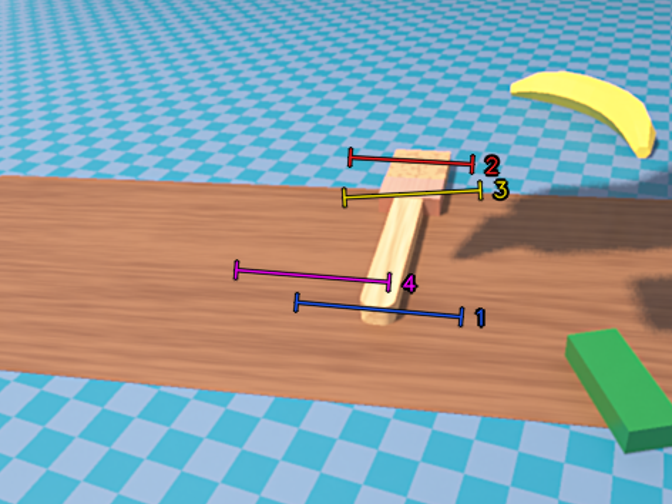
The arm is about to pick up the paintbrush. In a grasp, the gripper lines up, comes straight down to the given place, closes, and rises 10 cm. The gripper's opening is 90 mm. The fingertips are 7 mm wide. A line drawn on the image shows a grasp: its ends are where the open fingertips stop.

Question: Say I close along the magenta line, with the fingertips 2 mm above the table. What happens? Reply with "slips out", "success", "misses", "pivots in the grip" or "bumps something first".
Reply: bumps something first
